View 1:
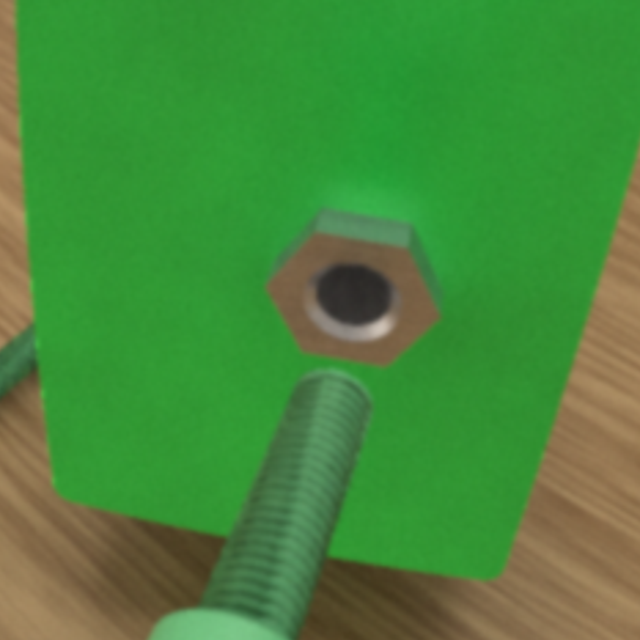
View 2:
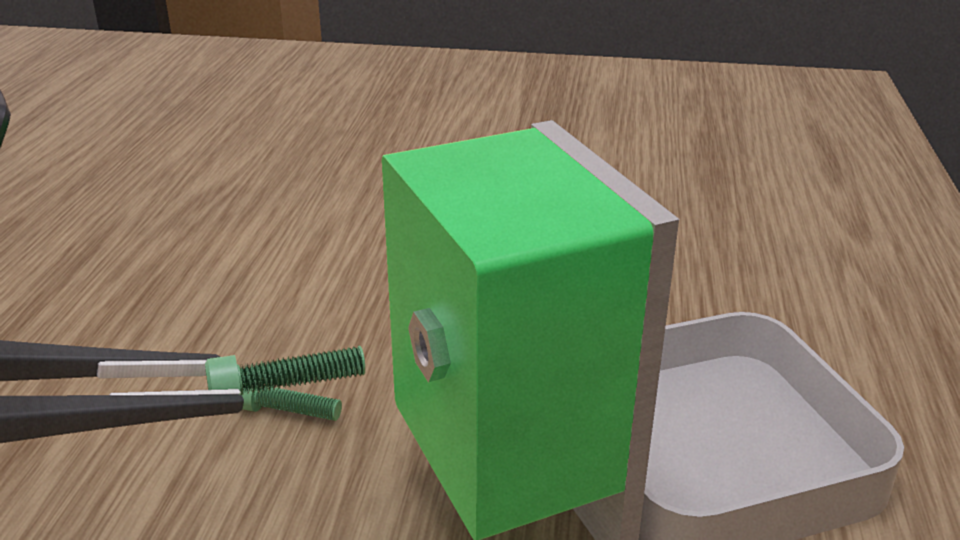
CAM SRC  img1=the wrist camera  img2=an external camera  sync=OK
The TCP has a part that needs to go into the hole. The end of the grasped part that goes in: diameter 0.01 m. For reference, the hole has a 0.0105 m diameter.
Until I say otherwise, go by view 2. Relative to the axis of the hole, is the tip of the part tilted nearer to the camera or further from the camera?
nearer
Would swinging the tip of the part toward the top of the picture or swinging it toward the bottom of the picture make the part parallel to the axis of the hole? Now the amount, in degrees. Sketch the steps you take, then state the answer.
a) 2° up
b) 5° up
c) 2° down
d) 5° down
Tip at [362, 360]
30 mm back along its center line: [267, 375]
If it were straight, that would be at [269, 384]
The difference has a component of 9.0 px toward the top of the picture
At about 3.24 px/mm, that's 9.0 / 3.24 = 2.8 mm
Its back end leans asin(2.8 / 30) = 5° that way, so its tip points toward the bottom of the picture
Final answer: b
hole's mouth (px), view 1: [352, 302]
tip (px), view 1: [333, 400]
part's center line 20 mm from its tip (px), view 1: [287, 521]
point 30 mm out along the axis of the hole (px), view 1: [315, 465]
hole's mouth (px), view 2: [420, 347]
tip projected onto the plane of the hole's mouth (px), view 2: [421, 345]
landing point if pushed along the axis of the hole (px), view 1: [356, 297]
